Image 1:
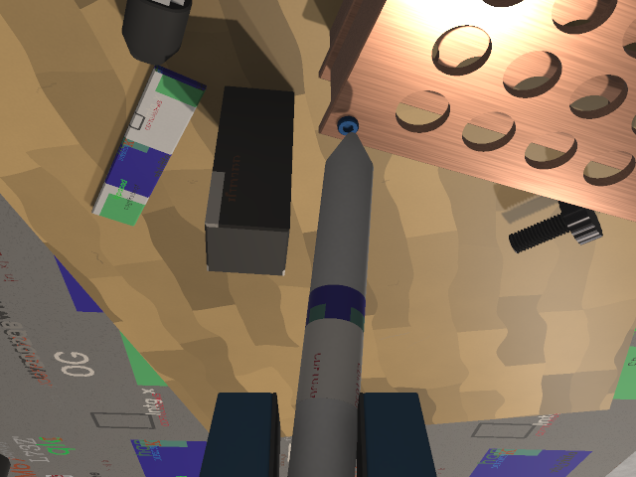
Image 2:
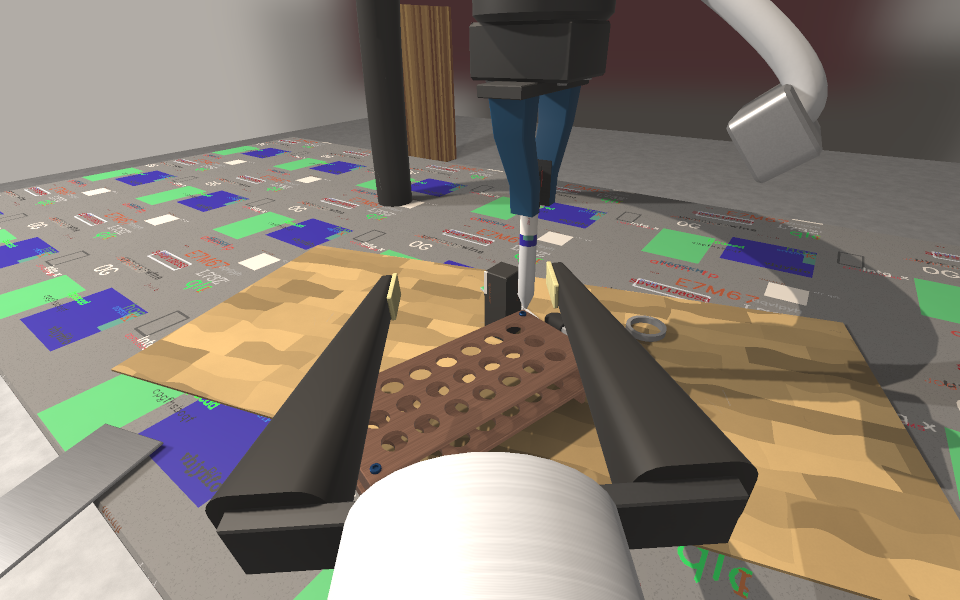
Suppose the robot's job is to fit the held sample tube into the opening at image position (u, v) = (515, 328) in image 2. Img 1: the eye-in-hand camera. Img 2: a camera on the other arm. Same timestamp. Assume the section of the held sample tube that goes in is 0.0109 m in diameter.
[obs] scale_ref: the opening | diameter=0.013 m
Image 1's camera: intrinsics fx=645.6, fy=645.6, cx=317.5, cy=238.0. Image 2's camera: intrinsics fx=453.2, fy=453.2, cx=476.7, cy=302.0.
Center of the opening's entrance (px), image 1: (422, 112)
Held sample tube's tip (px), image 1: (352, 136)
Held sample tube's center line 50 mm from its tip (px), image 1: (334, 325)
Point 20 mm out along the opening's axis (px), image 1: (432, 172)
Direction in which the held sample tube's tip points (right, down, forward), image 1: [0.10, -0.80, 0.59]
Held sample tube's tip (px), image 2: (525, 307)
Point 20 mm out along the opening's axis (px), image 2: (516, 302)
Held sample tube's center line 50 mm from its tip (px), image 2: (528, 235)
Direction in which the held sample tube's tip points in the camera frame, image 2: [0.00, 0.91, 0.41]
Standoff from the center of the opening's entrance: 6.6 mm
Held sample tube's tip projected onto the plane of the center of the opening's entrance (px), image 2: (524, 315)
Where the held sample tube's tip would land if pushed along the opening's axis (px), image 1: (351, 117)

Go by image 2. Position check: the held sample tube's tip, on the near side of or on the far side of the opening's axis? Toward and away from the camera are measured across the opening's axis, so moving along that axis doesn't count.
Far side

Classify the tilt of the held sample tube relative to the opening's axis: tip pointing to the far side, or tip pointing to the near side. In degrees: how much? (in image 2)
Near side, 6°

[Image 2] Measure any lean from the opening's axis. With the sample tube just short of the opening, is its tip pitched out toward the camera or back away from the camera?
Out toward the camera
